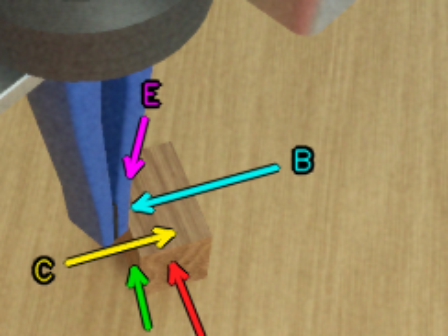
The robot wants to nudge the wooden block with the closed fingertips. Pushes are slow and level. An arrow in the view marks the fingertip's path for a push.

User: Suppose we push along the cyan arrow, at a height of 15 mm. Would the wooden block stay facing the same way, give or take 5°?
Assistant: No
